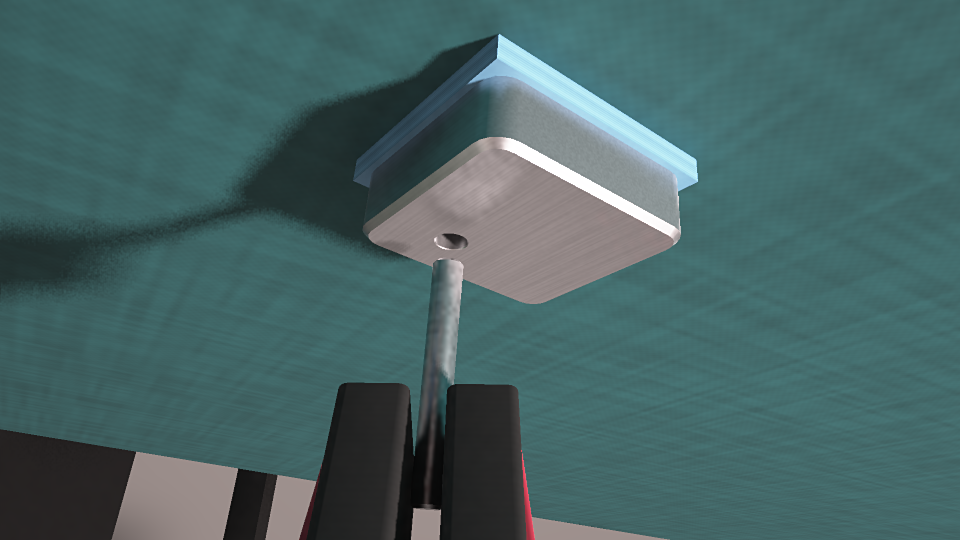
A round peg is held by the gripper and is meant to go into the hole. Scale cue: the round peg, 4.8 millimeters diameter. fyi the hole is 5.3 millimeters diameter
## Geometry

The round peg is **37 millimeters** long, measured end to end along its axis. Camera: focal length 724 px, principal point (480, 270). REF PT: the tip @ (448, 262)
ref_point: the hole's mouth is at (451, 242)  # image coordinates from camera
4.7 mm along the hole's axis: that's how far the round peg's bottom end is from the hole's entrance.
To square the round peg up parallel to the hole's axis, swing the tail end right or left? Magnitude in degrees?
0 deg
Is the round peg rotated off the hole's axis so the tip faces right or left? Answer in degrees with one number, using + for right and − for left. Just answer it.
0
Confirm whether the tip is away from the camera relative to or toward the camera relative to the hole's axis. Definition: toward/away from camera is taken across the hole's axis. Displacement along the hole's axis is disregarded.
toward
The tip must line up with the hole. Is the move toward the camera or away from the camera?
away
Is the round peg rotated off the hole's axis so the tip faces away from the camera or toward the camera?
toward
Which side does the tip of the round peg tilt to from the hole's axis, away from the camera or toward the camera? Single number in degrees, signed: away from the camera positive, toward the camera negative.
-6
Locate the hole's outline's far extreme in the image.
(450, 249)
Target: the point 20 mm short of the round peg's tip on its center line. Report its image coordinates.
(437, 388)
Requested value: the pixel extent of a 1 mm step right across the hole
6.2
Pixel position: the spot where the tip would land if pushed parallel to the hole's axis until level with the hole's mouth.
(451, 236)
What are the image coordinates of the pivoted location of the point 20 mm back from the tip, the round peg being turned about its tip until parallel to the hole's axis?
(436, 384)
